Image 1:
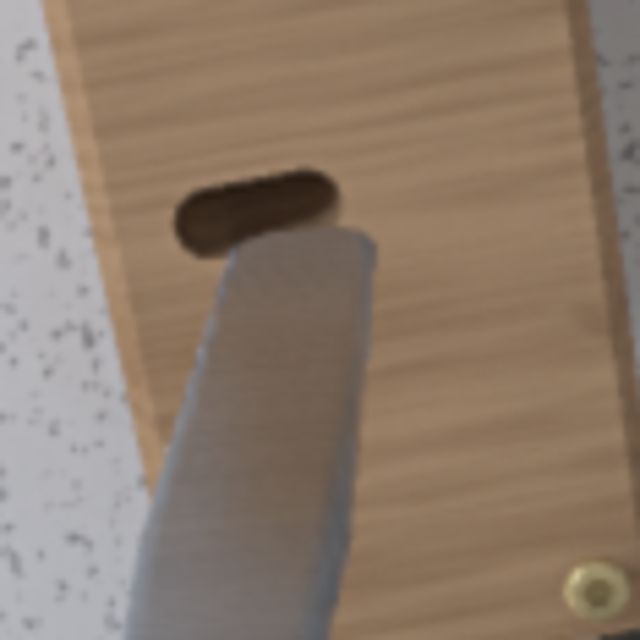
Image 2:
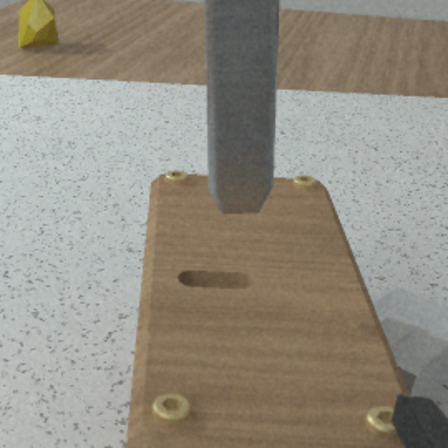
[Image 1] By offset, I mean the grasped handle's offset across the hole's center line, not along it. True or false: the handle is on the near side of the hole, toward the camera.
True
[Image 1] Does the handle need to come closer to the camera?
No.
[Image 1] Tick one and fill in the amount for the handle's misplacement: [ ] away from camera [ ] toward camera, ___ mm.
Toward camera, 1 mm
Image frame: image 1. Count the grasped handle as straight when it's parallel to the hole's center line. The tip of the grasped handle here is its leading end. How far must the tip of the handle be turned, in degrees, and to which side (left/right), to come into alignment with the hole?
6 degrees, left
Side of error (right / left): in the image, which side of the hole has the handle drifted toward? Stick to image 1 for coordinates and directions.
Right
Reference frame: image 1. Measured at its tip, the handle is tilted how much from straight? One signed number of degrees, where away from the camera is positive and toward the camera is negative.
+3°
